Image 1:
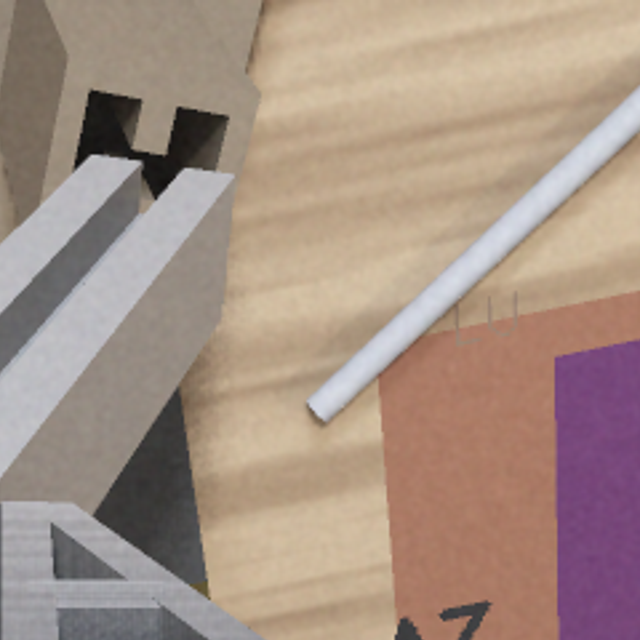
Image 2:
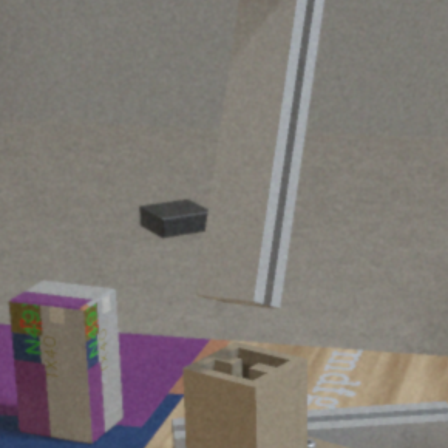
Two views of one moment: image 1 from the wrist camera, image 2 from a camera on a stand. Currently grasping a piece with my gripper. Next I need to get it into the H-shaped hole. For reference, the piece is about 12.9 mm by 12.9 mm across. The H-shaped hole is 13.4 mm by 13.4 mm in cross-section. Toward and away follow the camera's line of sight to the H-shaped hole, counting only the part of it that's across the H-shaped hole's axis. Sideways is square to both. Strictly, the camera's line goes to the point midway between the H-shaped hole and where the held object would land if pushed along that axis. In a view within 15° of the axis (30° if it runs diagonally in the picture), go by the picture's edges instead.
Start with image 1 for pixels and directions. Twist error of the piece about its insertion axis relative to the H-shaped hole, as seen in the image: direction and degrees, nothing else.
counterclockwise 9°
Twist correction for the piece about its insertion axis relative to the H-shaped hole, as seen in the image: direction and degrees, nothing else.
clockwise 9°
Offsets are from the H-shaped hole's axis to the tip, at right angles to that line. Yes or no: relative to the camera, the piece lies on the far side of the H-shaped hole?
Yes
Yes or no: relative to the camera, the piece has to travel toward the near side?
Yes
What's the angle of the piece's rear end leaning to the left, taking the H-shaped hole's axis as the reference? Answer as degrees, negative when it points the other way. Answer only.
21
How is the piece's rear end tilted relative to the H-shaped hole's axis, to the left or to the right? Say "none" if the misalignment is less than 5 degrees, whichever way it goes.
left
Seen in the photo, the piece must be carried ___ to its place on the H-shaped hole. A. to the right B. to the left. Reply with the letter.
A
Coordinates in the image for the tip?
[159, 236]
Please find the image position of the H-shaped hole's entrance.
[143, 175]
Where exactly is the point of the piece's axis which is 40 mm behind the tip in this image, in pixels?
[14, 413]
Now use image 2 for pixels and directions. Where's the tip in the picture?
[238, 302]
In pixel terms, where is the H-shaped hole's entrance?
[245, 363]
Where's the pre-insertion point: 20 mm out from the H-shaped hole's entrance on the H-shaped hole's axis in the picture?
[243, 270]
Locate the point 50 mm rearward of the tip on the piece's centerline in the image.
[273, 60]
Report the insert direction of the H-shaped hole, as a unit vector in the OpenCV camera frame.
[0.00, 0.94, 0.35]
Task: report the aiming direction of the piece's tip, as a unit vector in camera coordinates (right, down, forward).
[-0.14, 0.99, -0.02]
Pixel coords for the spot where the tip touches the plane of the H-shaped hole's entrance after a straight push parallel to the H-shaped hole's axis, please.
[239, 361]
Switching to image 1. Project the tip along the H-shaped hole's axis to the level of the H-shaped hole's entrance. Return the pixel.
[138, 192]
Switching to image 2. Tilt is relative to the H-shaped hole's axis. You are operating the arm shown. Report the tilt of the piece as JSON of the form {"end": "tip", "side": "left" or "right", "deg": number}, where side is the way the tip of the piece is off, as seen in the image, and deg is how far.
{"end": "tip", "side": "left", "deg": 9}
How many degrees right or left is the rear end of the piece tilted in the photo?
9° right.
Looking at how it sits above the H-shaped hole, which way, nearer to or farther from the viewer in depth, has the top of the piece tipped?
Away from the viewer
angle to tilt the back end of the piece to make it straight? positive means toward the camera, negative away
+22°
